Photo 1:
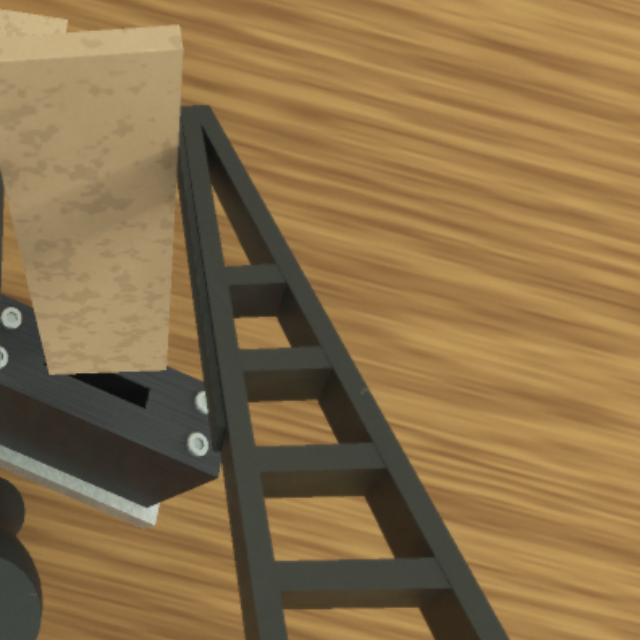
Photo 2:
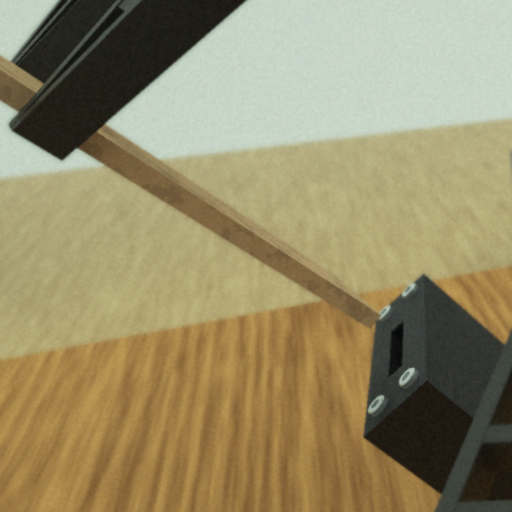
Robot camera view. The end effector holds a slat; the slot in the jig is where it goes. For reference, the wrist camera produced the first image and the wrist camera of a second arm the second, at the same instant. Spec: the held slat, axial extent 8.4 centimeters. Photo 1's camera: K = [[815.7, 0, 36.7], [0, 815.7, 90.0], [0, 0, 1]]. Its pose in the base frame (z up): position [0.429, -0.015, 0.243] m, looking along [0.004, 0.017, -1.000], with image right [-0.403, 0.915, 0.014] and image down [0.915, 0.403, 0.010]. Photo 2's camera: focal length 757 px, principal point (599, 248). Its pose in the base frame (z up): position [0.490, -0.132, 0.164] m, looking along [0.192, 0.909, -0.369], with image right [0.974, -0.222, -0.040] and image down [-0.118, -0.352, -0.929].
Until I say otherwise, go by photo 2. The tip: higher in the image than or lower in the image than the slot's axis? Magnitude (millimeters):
Higher, 1.7 mm
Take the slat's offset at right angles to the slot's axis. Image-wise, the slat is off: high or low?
High
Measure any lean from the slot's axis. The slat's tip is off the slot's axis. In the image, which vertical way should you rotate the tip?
Down
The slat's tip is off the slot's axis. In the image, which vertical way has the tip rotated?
Up
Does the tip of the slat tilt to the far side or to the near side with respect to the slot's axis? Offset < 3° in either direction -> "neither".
Far side
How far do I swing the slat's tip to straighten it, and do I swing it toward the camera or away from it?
21°, toward the camera
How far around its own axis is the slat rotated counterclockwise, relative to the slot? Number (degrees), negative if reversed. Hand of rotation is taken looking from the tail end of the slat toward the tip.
+18
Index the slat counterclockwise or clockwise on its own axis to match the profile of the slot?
Clockwise
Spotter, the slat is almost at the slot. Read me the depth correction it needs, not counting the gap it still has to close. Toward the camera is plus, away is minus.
-3.2 mm
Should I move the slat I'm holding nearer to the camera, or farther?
I should move it farther.
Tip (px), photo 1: (107, 363)
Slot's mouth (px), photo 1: (97, 376)
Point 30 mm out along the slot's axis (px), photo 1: (155, 325)
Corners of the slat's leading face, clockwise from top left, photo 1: (49, 356), (164, 351), (166, 370), (49, 375)
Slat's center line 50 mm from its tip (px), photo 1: (93, 217)
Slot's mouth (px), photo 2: (395, 347)
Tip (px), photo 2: (353, 302)
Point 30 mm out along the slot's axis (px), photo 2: (285, 257)
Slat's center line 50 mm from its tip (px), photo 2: (131, 160)
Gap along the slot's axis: 14.4 mm
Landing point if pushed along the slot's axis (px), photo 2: (405, 344)
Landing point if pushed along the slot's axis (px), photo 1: (82, 385)
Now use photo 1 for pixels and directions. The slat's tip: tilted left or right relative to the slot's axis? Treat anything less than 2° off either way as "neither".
Right
